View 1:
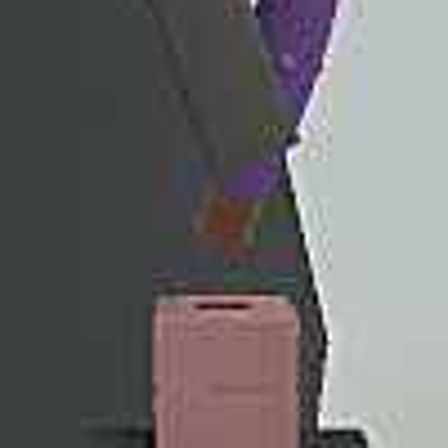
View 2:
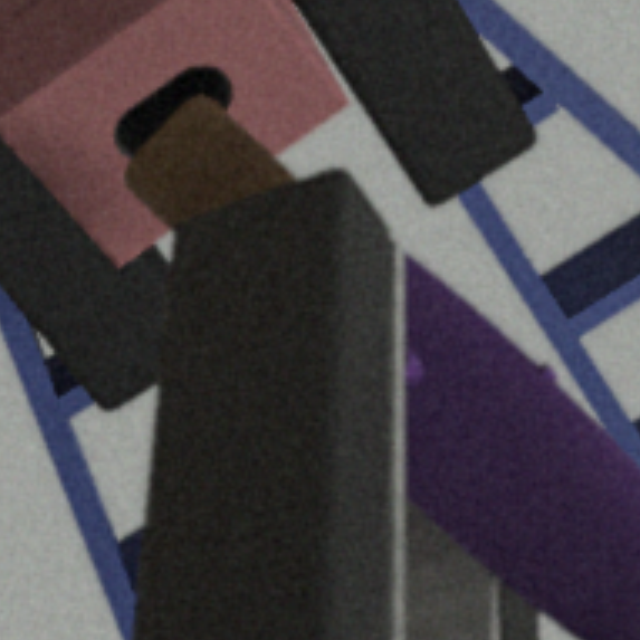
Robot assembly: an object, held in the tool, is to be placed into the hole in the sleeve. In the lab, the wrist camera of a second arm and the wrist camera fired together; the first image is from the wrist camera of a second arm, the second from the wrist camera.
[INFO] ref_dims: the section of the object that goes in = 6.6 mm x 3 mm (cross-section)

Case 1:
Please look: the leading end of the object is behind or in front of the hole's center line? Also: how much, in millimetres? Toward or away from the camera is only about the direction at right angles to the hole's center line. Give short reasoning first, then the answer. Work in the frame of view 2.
View 2: tip at (167, 140), hole at (173, 113)
View 1: tip at (221, 237), hole at (223, 305)
Let g be the gap along the axis, d the offset away from view 2's camera, and s the offset to the right in view 2
s ≈ -0.9 mm
In view 2 it looks 1.2 mm out along the axis: 0.51 g + 0.86 d + 0.01 s = 1.2
In view 1 it looks 8.2 mm out along the axis: 0.98 g - 0.18 d - 0.04 s = 8.2
Solving: g = 7.7 mm, d = -3.2 mm
Final answer: in front, 3.2 mm

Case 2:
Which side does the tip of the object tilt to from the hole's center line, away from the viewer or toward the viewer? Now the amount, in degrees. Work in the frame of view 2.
toward, 26°

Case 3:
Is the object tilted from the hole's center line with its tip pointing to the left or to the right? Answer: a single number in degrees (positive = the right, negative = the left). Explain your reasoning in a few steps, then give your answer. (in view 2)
Tip at (167, 140)
30 mm back along its center line: (557, 511)
If it were straight, that would be at (306, 471)
The difference has a component of 224.7 px to the right
At about 21.97 px/mm, that's 224.7 / 21.97 = 10.2 mm
Its tail end leans asin(10.2 / 30) = 20° that way, so its tip points to the left
Final answer: -20

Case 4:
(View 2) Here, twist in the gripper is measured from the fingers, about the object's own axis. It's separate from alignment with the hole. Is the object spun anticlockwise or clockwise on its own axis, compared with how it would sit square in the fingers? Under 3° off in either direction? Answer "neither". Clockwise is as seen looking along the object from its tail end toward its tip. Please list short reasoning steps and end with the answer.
Across its tip, its midline runs from (125, 185) to (209, 96)
Square in the fingers, that would run from (122, 181) to (211, 100)
So it's rolled about 8° anticlockwise
Final answer: anticlockwise

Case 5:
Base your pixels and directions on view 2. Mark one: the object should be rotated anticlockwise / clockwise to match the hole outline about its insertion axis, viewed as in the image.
clockwise

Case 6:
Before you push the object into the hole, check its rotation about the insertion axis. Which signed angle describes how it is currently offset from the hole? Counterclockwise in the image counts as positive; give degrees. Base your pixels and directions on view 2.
+3°

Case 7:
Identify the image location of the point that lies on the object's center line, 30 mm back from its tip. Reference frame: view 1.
(294, 16)

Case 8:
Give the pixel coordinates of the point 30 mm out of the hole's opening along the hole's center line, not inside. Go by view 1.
(223, 46)

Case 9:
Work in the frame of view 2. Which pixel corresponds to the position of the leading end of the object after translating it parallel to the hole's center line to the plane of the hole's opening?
(139, 76)

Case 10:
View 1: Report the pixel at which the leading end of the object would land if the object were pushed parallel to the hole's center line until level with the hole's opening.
(221, 300)
